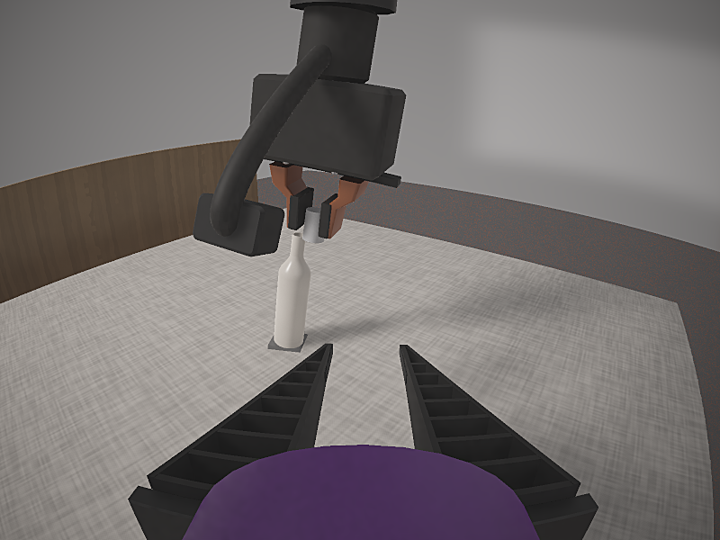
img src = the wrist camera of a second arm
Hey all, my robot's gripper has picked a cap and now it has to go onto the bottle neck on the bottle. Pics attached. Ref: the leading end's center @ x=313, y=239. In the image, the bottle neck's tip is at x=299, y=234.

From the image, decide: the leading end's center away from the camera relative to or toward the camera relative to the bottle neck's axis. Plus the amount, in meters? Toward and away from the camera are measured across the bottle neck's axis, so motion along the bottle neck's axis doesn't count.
Unclear from this view: somewhere between 0.0130 m toward and 0.0030 m toward. A closer look or another angle would help.

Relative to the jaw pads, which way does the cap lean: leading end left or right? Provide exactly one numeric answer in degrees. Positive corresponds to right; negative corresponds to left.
+1

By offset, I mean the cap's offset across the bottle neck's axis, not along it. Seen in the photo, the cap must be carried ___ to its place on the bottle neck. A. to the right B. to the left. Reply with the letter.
B

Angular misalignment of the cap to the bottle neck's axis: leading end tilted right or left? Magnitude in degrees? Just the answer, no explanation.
0°
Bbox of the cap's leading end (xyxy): [302, 236, 324, 243]
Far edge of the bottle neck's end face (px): x=299, y=232
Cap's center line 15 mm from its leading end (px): x=315, y=220
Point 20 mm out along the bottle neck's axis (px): x=302, y=209
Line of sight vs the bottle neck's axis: 70°
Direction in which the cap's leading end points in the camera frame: [-0.17, 0.91, 0.37]
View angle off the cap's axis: 72°

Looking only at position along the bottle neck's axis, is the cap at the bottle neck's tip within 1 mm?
Yes
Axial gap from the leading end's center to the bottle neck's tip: 0.0005 m
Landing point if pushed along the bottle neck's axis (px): x=313, y=240
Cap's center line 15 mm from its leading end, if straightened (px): x=315, y=220
